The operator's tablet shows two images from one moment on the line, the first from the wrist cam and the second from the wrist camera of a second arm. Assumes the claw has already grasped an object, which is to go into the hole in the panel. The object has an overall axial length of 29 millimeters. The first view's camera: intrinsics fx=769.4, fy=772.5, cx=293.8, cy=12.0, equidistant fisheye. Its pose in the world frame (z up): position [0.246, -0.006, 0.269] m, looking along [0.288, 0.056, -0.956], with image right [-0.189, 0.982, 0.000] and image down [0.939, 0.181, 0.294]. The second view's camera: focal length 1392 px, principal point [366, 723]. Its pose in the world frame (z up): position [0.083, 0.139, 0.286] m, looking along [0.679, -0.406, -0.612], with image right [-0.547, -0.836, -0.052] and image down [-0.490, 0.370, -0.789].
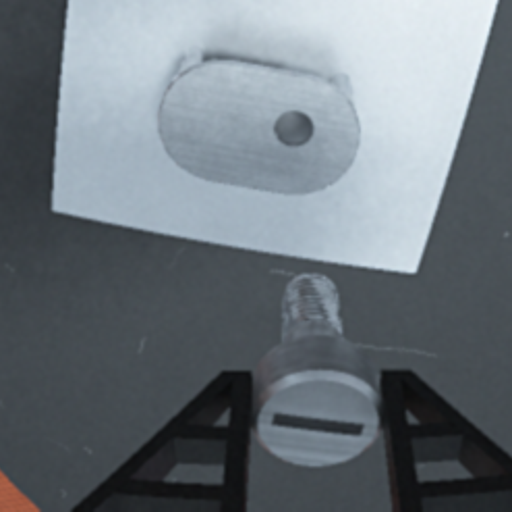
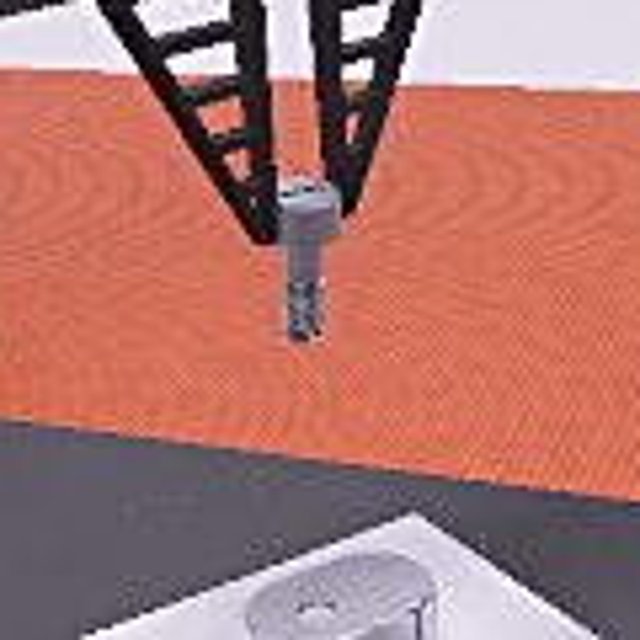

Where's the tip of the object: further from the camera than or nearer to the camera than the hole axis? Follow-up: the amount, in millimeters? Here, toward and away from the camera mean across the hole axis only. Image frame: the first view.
Nearer, 6.1 mm

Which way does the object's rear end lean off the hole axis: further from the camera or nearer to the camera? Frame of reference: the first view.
Nearer

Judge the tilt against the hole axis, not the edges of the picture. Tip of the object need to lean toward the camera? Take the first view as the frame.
Yes
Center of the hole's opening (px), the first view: [293, 128]
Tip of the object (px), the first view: [310, 295]
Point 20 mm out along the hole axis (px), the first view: [293, 171]
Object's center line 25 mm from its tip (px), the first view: [316, 405]
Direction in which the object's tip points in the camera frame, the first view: [-0.01, -0.20, 0.98]
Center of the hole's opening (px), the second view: [317, 610]
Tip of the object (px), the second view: [303, 335]
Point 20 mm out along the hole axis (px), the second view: [310, 535]
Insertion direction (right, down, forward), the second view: [0.05, 0.79, 0.61]
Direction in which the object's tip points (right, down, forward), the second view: [-0.01, 0.74, 0.67]
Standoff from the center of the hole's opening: 68.8 mm
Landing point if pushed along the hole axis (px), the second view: [327, 624]
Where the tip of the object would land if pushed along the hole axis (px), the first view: [304, 104]

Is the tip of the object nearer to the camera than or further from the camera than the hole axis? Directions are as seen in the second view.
Nearer

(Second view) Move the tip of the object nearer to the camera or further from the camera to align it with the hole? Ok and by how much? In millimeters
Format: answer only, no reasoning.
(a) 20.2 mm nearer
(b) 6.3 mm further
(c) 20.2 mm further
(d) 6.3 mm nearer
b
